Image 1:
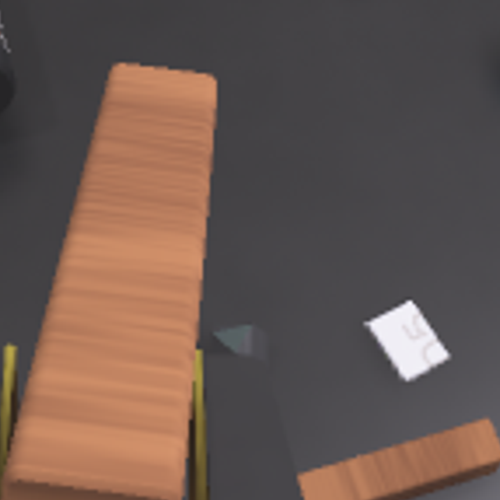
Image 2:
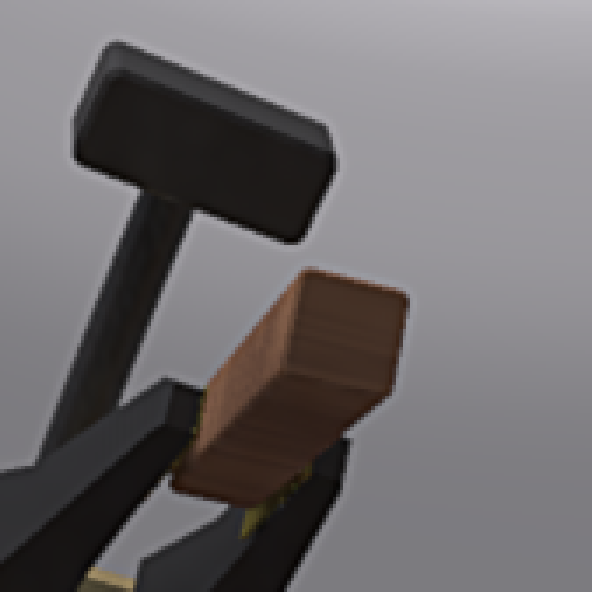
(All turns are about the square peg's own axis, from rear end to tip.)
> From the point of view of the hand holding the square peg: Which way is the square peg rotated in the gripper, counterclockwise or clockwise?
Clockwise

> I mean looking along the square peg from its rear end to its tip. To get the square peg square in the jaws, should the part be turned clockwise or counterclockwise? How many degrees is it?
Counterclockwise, 4°

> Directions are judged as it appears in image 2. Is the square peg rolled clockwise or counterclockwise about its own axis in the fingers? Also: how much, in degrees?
Counterclockwise, 4°

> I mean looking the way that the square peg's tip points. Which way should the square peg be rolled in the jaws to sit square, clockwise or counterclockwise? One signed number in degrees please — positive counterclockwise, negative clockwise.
4
